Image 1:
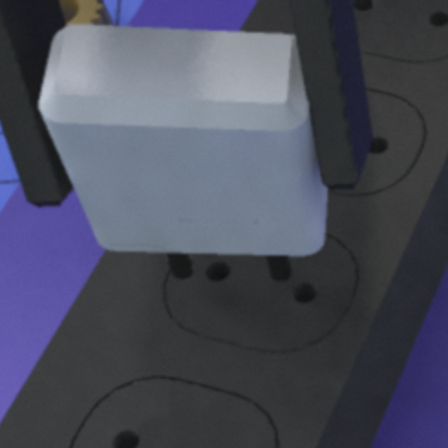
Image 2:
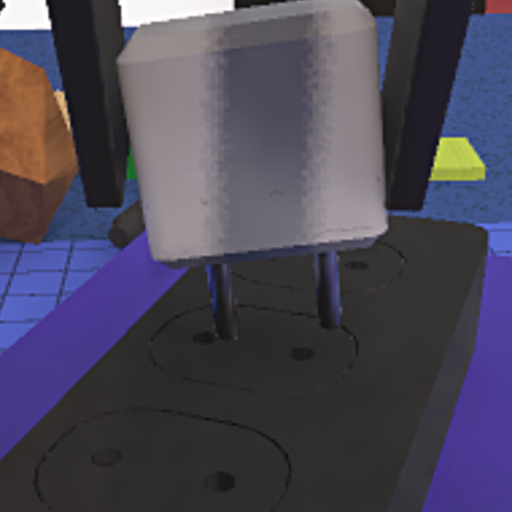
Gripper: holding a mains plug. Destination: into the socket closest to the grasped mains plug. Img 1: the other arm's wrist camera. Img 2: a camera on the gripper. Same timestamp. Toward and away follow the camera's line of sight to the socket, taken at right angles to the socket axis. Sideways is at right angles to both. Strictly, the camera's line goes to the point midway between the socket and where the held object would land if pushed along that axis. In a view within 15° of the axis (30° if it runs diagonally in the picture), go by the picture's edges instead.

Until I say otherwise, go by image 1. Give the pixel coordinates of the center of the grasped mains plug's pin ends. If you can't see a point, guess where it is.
(232, 272)
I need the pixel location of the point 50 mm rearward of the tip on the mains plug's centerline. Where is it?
(183, 89)
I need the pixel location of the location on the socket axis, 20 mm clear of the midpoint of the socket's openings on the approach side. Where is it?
(235, 218)
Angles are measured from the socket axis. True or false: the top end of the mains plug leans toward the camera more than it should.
True
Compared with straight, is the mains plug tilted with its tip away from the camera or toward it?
It's tilted with its tip away from the camera.
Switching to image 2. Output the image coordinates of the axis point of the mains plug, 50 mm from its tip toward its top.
(246, 51)
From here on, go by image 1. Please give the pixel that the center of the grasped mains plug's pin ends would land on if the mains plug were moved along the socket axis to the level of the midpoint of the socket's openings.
(236, 282)
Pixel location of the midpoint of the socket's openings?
(261, 282)
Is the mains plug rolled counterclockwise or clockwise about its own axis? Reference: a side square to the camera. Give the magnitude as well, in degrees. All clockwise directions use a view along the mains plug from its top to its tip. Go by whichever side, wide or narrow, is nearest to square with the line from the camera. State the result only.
Clockwise, 17°
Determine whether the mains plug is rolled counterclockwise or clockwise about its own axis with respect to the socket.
Counterclockwise
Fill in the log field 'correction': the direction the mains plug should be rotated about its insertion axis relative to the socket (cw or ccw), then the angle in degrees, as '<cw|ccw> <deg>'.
cw 19
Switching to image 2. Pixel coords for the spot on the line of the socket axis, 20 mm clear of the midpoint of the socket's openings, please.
(251, 246)
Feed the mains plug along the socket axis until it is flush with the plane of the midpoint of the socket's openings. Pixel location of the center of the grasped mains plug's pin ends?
(279, 346)
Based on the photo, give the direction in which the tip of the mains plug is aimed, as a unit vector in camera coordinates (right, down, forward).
[0.15, 0.86, 0.49]
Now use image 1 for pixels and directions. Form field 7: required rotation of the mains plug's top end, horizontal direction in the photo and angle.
Left, 5°
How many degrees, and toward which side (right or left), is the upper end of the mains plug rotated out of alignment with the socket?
5° to the right
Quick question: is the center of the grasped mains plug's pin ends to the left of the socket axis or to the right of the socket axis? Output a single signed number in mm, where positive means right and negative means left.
-4.5
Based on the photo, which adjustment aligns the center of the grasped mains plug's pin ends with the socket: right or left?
Right
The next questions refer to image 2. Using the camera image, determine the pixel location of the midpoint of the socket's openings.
(252, 345)
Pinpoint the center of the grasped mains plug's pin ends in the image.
(279, 331)
